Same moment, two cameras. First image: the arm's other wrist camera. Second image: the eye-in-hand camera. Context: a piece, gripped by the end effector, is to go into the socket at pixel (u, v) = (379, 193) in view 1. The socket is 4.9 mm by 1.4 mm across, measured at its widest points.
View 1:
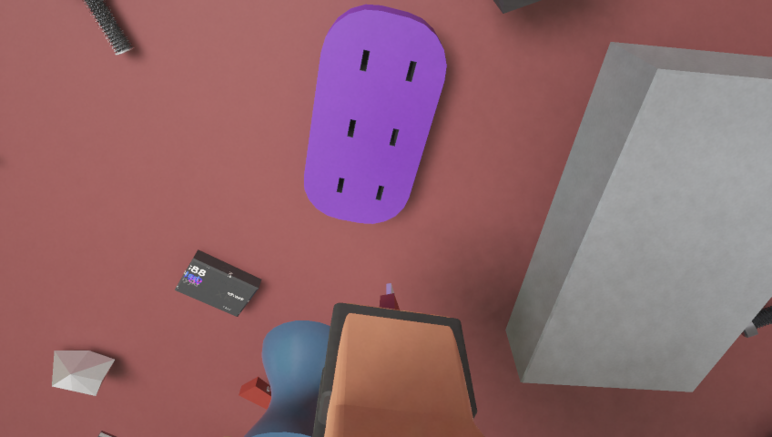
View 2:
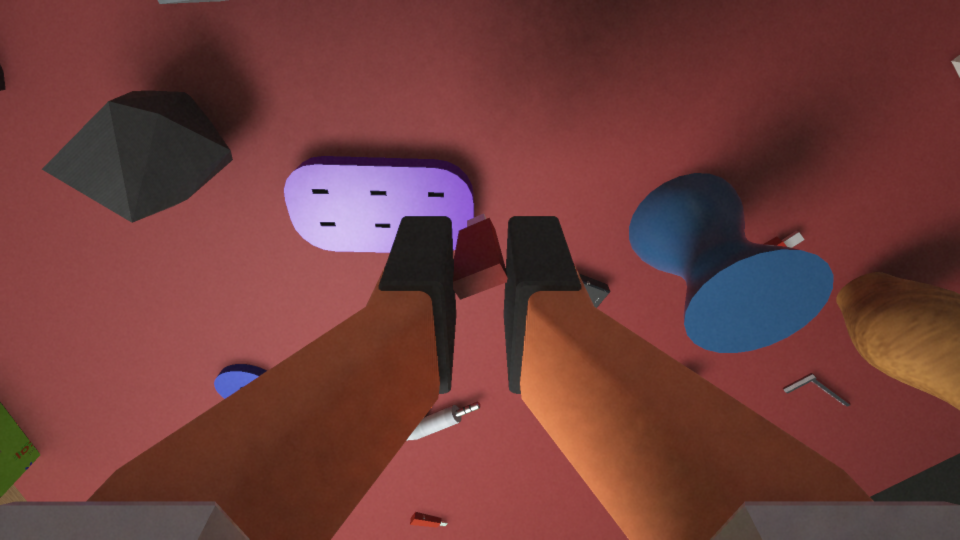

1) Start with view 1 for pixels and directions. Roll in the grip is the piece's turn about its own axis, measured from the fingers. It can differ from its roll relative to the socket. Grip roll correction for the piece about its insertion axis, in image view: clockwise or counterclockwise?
clockwise
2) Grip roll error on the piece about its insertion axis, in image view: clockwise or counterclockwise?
counterclockwise
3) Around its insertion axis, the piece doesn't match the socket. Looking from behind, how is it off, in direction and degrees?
Counter-clockwise by 27°
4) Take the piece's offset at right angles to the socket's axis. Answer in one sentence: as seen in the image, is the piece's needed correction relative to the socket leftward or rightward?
Its needed correction is leftward.
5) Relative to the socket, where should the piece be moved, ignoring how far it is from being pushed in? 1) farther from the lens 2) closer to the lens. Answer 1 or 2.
2
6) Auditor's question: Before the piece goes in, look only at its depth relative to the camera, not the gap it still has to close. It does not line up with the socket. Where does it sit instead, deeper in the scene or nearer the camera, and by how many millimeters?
Deeper in the scene, 13.7 mm
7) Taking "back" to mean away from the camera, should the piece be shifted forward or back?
forward
